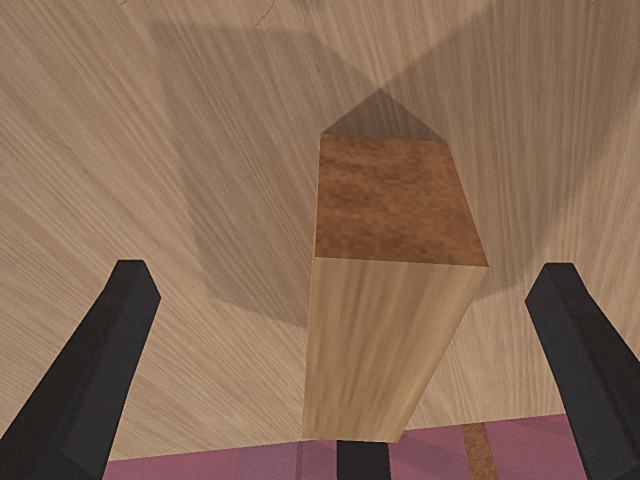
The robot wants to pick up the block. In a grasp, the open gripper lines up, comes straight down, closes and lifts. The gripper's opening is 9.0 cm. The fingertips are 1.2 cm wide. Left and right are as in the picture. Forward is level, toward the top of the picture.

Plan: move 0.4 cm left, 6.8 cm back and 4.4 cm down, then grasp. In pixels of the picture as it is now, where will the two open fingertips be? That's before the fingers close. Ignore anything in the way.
[219, 300] and [430, 302]

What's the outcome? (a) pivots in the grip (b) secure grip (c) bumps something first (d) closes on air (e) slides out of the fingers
b
